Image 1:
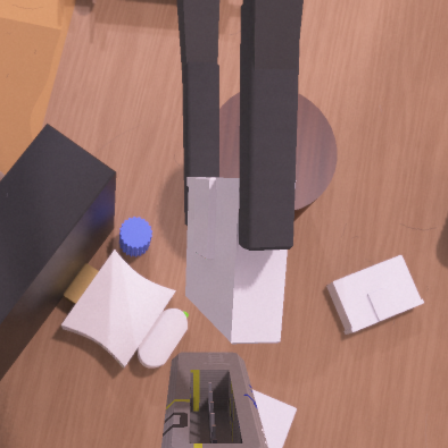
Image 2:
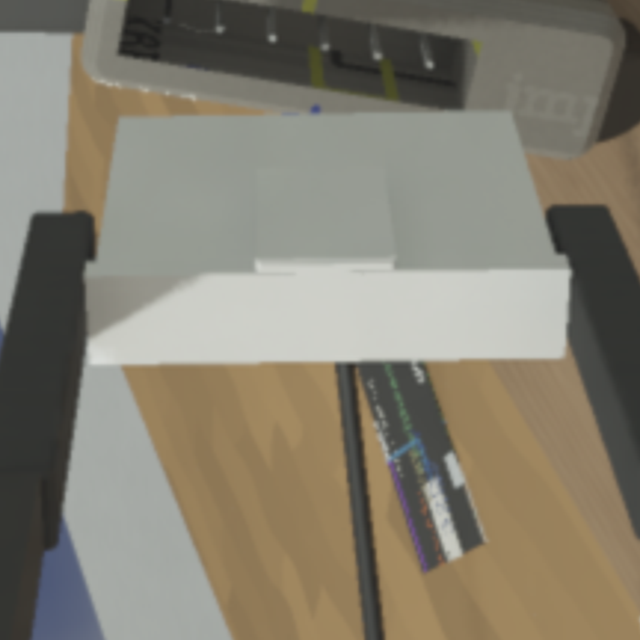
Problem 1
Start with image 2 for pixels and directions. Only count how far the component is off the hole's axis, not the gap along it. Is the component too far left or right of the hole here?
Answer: right

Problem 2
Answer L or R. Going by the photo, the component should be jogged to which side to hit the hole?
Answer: L

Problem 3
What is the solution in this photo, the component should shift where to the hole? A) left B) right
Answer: A

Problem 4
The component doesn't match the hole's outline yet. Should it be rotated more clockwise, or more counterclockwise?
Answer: It should be rotated more clockwise.

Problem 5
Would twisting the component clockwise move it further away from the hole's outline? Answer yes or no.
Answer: No

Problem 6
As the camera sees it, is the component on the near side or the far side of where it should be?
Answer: the far side
